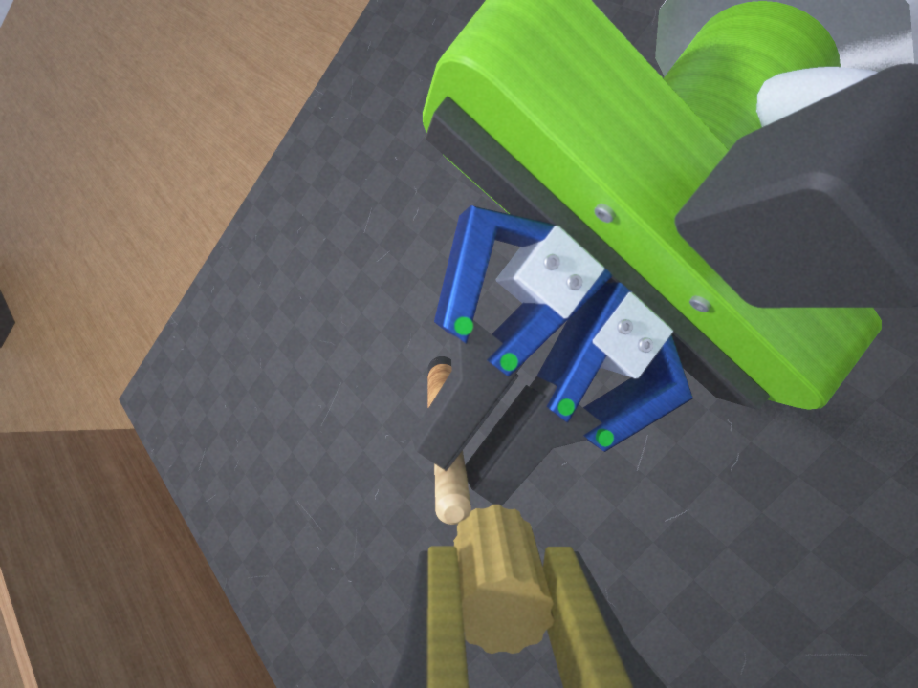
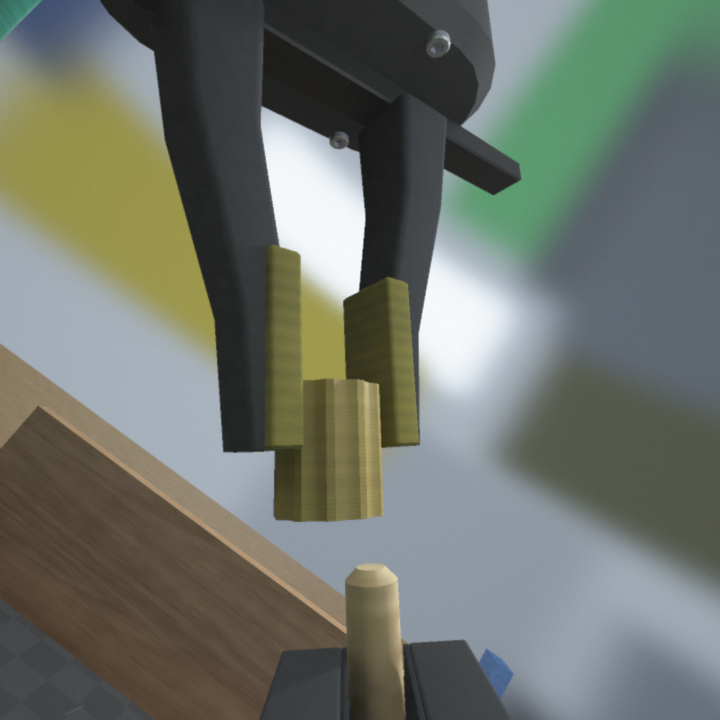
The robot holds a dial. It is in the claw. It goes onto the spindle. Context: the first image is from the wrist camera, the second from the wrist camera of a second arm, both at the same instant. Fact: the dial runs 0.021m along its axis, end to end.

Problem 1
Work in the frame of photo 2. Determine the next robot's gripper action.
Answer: Move the dial 6 mm to the right and 5 mm further from the camera. Then push it straight on.
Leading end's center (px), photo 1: (493, 538)
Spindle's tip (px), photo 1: (453, 514)
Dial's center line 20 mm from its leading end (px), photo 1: (505, 614)
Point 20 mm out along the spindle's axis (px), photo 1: (459, 577)
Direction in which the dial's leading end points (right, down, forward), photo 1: [-0.03, -0.28, 0.96]
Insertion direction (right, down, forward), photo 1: [-0.06, -0.28, 0.96]
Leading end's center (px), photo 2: (329, 515)
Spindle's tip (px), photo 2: (370, 566)
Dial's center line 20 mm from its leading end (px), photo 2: (328, 392)
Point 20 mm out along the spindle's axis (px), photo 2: (365, 445)
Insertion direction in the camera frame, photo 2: [0.04, 0.98, -0.21]
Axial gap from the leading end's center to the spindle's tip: 9 mm
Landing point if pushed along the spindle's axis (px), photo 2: (331, 577)
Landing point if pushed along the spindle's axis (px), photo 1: (488, 512)
